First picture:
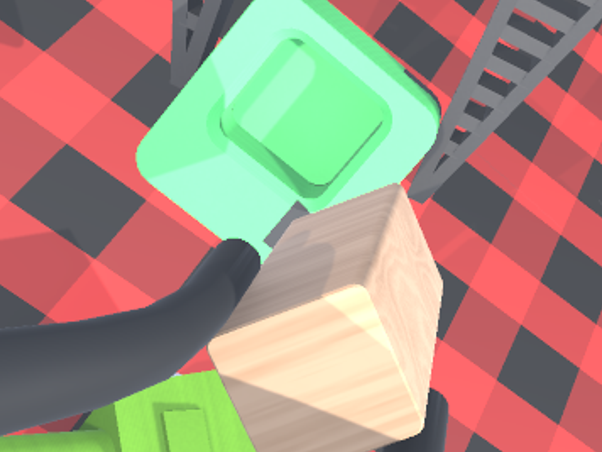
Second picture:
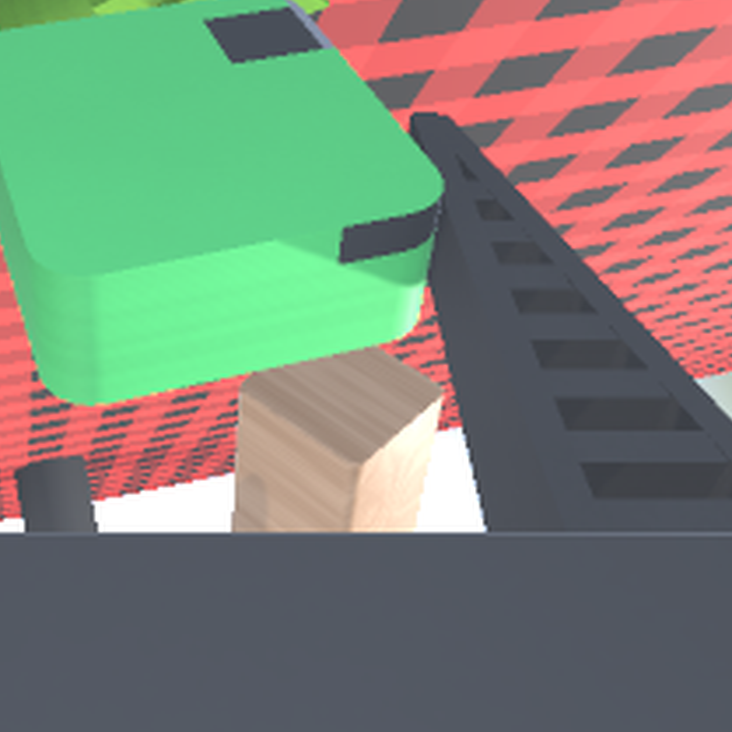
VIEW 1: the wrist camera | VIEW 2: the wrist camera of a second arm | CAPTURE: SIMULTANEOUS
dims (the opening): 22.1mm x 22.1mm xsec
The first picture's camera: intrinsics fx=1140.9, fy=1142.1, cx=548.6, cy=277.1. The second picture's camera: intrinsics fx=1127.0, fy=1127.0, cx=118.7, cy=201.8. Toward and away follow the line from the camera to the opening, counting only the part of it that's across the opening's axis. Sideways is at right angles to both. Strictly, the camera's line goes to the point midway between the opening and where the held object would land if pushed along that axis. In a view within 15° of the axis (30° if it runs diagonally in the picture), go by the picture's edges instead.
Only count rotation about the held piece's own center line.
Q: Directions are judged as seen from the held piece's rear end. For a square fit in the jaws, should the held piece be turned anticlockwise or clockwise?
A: Anticlockwise
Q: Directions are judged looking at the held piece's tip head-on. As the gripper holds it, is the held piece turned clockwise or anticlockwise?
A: Anticlockwise
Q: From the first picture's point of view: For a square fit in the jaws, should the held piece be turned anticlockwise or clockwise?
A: Anticlockwise
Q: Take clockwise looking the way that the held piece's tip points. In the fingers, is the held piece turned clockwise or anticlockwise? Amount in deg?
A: Clockwise, 28.0°
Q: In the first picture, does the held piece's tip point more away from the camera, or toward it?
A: Away
